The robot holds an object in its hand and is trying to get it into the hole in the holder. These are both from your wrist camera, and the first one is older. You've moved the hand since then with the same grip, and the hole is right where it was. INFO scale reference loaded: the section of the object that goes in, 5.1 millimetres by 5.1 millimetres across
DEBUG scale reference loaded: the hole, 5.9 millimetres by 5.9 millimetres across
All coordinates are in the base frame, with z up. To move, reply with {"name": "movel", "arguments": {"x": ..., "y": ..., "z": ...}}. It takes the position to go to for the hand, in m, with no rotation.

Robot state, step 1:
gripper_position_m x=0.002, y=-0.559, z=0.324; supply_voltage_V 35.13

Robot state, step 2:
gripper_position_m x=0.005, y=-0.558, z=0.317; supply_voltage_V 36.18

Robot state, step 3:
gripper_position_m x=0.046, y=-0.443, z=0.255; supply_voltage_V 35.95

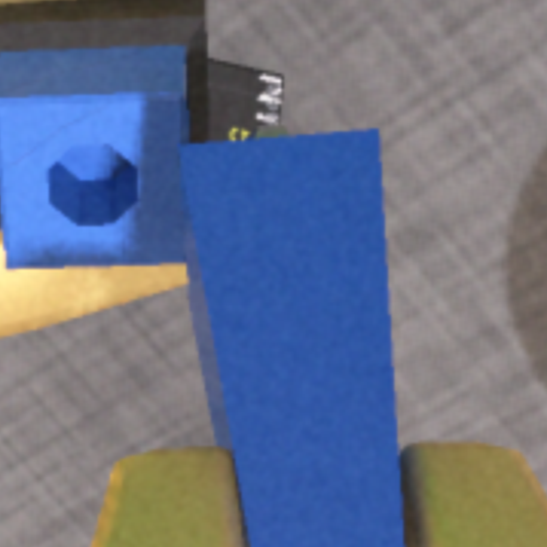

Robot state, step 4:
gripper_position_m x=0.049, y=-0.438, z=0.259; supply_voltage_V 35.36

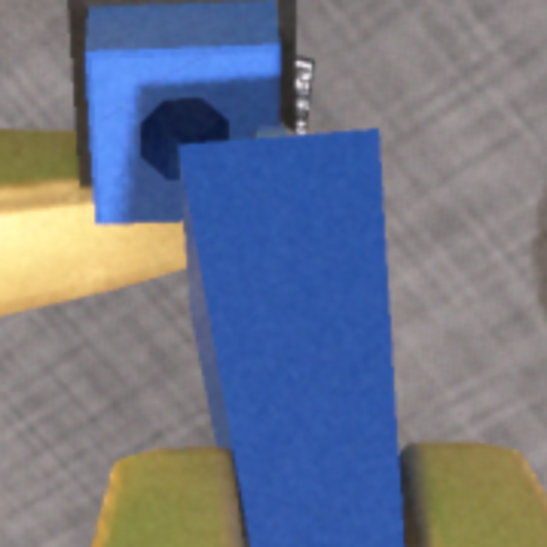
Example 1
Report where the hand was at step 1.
x=0.002, y=-0.559, z=0.324

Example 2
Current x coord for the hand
0.049 m

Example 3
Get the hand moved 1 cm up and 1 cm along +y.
{"name": "movel", "arguments": {"x": 0.049, "y": -0.428, "z": 0.269}}
